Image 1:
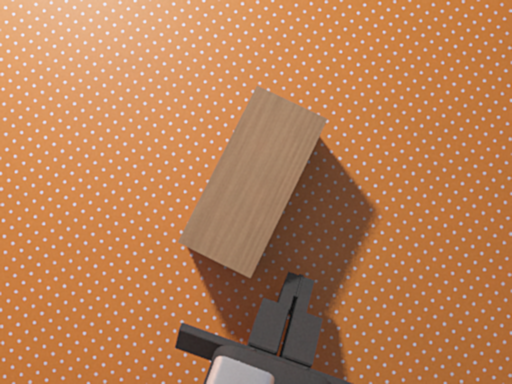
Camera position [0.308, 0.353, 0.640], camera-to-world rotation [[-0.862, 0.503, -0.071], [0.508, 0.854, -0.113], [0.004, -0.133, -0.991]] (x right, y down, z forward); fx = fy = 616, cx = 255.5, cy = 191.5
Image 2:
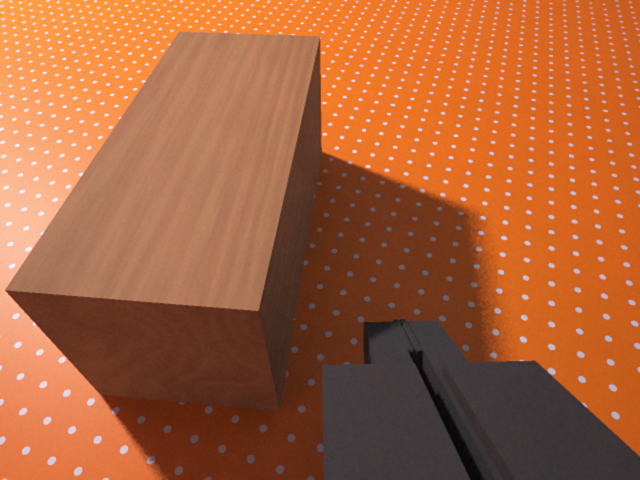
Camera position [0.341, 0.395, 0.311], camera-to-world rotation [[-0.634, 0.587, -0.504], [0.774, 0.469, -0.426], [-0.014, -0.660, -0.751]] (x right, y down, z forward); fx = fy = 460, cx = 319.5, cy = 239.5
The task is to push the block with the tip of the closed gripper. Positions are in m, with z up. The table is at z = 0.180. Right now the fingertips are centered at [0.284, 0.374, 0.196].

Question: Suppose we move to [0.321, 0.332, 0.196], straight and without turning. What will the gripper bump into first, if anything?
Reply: The block

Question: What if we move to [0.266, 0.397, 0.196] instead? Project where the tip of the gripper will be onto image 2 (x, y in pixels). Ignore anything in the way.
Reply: [506, 360]
